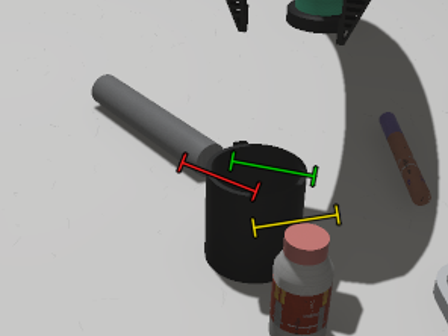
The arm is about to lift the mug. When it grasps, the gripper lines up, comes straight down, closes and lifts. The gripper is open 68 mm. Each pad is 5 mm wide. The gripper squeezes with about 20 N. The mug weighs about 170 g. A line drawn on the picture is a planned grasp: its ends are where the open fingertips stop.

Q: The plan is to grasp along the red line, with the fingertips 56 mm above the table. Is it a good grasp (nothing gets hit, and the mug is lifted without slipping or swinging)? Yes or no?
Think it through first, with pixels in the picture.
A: Open fingertips: [182, 162] and [255, 191]
Way in: clear.
The fingers overlap it by 21 mm from their tips.
Width at the pads: 3 mm
Once gripped, the pads press on it head-on.
Weight: about 170 g
Center of mass: [252, 214], 30 mm horizontally from the middle of where it's gripped
The pads can hold that.
Answer: Yes
